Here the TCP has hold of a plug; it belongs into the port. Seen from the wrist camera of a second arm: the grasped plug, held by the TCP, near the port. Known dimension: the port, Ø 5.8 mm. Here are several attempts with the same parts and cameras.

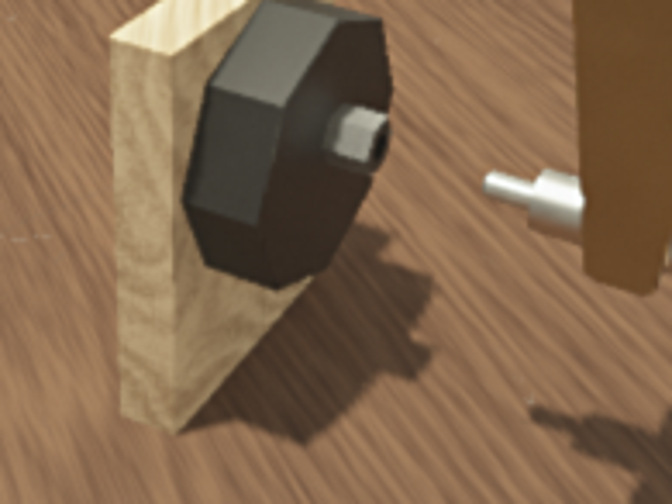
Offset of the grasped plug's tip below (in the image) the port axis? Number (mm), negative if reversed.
1
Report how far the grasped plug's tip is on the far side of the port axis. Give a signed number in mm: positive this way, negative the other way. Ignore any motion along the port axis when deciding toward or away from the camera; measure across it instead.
-2
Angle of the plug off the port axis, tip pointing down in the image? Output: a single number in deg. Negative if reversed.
0
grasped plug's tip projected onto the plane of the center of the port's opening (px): [375, 149]

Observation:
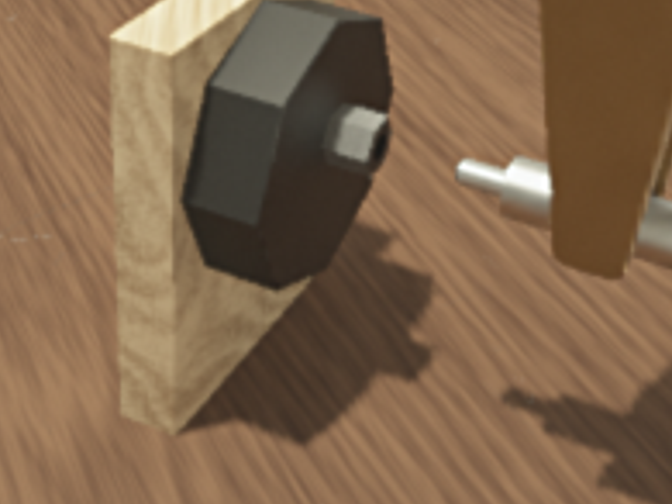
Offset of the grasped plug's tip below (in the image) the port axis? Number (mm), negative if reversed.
0
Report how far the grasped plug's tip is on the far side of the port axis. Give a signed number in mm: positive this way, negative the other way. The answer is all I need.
0
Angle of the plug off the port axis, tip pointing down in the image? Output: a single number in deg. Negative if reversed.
0
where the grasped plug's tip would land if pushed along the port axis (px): [379, 146]

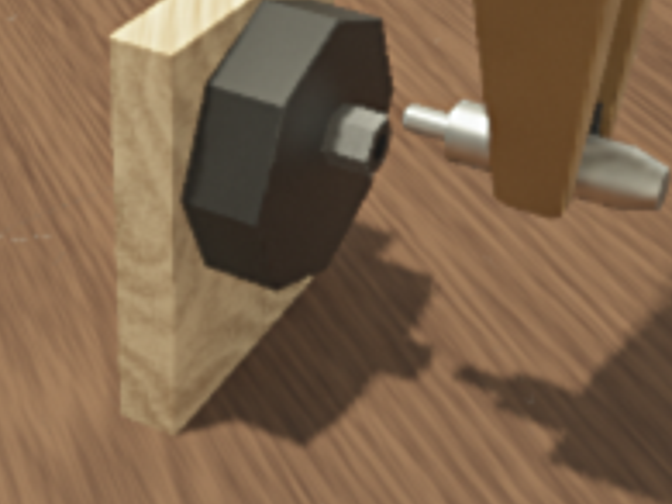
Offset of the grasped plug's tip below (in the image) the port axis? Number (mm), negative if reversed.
-7
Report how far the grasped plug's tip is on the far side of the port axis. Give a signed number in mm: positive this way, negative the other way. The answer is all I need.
-4
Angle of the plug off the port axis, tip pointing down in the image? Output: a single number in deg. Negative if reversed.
1
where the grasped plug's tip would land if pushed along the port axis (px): [382, 109]

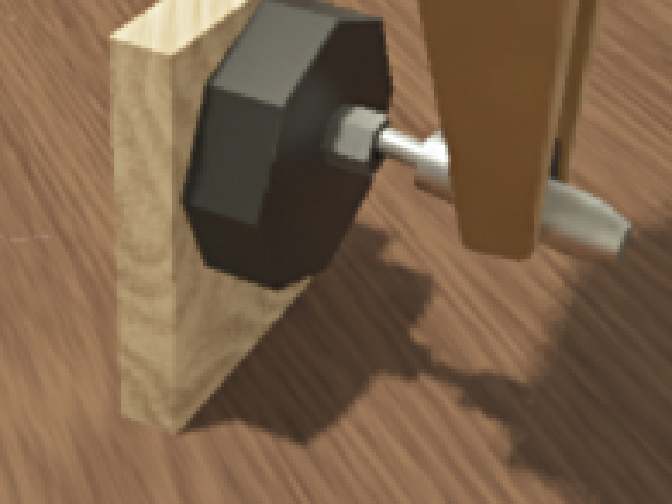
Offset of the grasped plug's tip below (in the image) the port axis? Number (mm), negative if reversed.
-2
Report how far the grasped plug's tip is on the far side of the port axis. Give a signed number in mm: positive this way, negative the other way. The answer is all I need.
-1
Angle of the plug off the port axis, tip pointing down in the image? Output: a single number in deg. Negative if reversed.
-6
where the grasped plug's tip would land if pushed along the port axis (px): [380, 138]

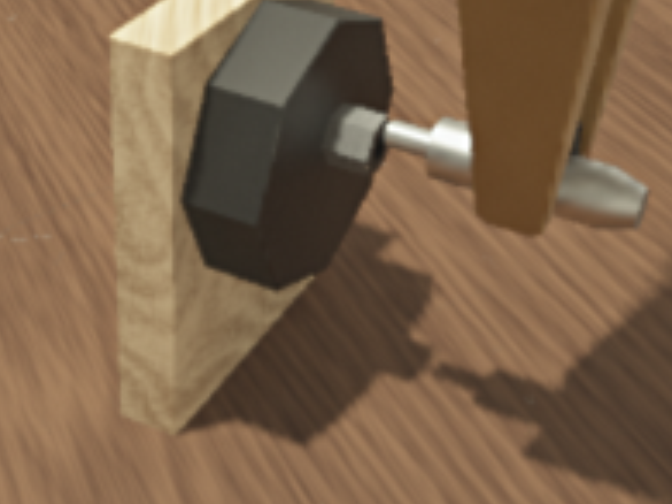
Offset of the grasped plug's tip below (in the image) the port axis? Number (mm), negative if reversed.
-3
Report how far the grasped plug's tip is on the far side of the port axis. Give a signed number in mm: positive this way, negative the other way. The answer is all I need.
-3
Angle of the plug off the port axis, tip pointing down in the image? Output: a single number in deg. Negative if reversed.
0
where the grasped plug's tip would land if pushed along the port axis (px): [380, 130]
